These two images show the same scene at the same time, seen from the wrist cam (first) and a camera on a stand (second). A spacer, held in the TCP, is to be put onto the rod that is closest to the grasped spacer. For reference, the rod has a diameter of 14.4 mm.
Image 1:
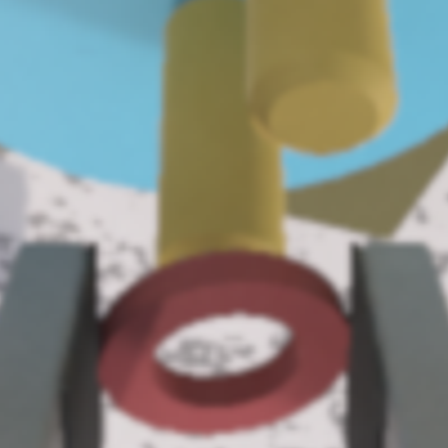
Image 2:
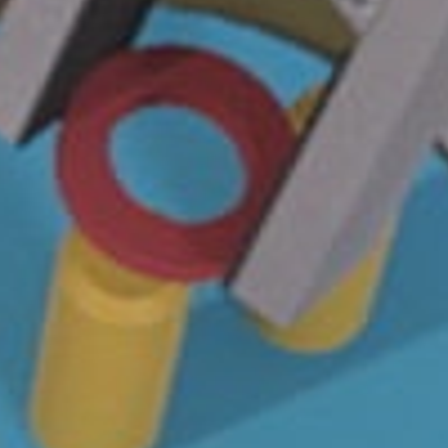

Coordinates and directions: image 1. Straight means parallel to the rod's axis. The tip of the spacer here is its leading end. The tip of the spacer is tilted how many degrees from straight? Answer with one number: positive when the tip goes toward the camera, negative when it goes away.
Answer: -2.9°
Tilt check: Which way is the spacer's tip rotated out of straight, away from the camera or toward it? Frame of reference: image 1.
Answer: The tip is rotated 2.9° away from the camera.
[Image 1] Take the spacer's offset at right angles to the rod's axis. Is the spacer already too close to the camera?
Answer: Yes
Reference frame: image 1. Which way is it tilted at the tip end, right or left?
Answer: left
